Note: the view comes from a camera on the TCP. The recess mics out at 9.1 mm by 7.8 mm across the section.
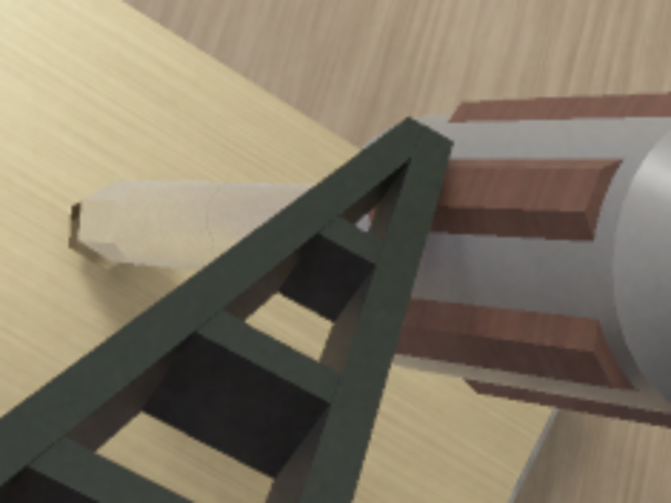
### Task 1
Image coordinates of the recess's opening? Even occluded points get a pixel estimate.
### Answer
[108, 227]

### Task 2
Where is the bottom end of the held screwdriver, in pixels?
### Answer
[112, 220]

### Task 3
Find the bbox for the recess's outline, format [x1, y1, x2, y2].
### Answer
[68, 188, 147, 267]

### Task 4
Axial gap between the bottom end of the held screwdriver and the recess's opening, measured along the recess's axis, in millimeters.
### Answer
Can't tell exactly when looking along the axis: about 0 to 15 mm. A look from the side would settle it.

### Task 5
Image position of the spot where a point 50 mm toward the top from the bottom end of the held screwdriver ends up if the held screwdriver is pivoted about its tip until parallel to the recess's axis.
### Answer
[200, 84]

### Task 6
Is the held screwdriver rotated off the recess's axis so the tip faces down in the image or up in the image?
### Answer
up

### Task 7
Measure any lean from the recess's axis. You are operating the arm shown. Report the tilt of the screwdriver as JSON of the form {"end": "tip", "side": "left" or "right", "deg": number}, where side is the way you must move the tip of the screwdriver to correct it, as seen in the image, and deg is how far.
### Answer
{"end": "tip", "side": "right", "deg": 17}
